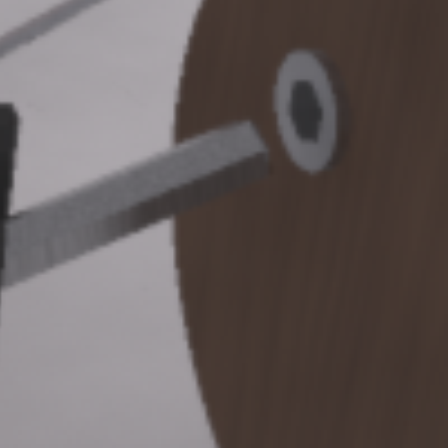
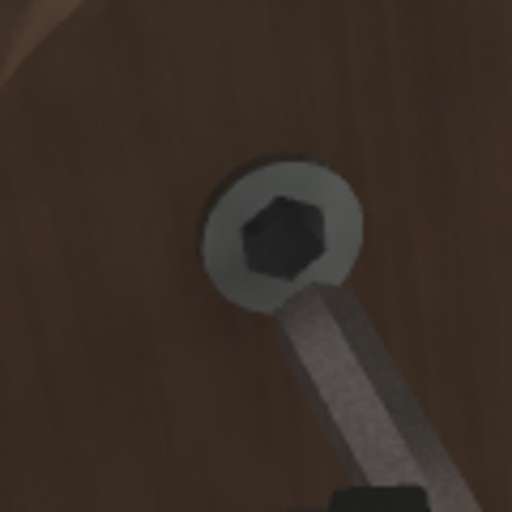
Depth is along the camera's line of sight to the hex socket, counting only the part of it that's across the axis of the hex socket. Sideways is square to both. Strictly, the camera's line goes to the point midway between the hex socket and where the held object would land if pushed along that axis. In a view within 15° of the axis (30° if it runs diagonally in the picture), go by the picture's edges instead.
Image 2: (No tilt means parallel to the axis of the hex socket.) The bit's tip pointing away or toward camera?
toward
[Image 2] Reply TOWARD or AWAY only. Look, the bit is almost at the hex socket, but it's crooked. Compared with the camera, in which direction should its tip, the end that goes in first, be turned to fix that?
AWAY
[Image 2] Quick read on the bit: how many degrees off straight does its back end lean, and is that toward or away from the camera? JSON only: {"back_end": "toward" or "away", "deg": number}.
{"back_end": "away", "deg": 16}
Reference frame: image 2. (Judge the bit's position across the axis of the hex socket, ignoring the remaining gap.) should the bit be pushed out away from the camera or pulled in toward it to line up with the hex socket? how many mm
pulled in toward the camera, 4 mm
